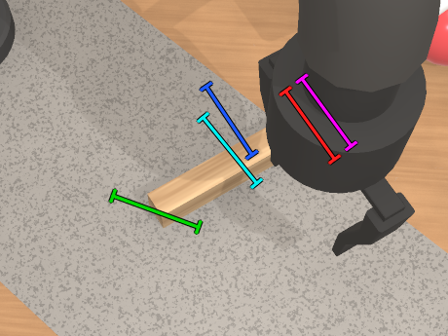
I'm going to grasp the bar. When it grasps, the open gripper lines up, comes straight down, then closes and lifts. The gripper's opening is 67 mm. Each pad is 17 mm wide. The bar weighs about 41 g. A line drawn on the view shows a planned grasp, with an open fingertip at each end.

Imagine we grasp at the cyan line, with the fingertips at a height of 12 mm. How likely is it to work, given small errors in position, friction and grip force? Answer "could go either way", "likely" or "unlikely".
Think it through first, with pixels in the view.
Open fingertips: (203, 117) and (256, 183)
Way in: clear.
The fingers overlap it by 13 mm from their tips.
Width at the pads: 20 mm
Once gripped, the pads press on it head-on.
Weight: about 41 g
Center of mass: (234, 166), 6 mm horizontally from the middle of where it's gripped
The pads can hold that.
Answer: likely
